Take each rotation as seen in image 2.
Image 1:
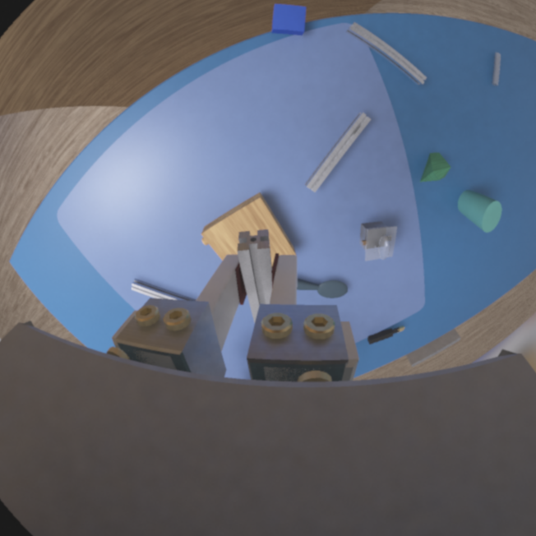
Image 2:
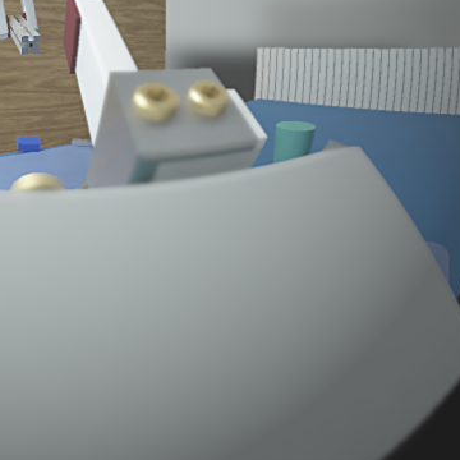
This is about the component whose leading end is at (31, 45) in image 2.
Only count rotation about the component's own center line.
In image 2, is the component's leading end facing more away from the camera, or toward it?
Toward
